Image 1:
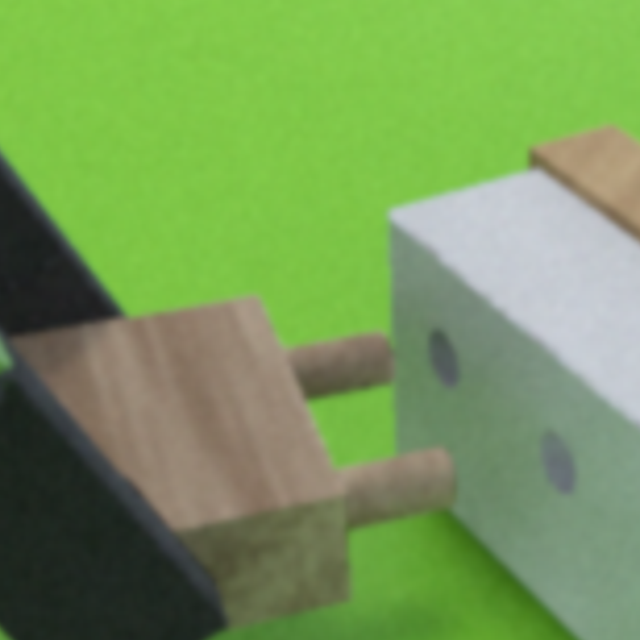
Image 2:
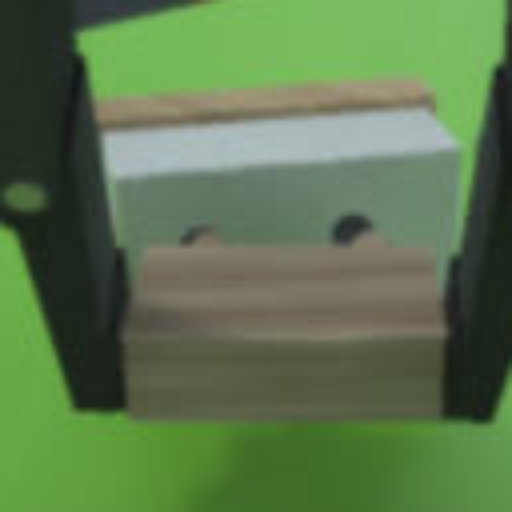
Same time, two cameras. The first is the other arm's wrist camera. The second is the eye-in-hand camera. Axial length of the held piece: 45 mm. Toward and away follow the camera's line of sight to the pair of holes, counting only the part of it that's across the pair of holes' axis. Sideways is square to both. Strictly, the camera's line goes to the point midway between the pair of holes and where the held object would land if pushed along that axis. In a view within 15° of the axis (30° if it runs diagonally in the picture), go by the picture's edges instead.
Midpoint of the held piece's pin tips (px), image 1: [418, 414]
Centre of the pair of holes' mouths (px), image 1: [498, 409]
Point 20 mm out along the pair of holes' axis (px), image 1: [352, 460]
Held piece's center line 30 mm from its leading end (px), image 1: [163, 466]
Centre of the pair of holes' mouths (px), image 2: [278, 241]
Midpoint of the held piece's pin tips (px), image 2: [290, 249]
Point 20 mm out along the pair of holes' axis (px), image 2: [302, 288]
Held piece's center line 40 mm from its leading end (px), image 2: [285, 364]
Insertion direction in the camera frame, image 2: [-0.22, -0.45, 0.87]
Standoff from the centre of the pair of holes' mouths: 11.1 mm
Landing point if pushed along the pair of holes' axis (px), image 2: [277, 224]
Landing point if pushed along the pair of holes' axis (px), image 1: [498, 386]
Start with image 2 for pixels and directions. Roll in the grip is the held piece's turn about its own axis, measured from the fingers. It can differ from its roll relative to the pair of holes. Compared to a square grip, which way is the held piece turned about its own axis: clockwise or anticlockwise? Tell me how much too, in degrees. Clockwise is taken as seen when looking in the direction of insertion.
Anticlockwise, 2 degrees
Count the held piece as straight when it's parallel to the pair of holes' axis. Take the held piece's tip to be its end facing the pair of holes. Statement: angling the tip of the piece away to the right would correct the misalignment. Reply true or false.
false
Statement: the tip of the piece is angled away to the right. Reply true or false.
true
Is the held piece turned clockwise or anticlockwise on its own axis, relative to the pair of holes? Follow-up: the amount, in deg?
0 degrees
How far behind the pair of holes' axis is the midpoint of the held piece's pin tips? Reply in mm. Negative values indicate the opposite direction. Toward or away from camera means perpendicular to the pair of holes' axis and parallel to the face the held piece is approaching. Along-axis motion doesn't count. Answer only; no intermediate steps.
-3.0
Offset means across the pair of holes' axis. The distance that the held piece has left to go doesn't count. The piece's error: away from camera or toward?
Toward the camera.
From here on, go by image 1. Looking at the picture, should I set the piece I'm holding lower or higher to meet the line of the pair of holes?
lower
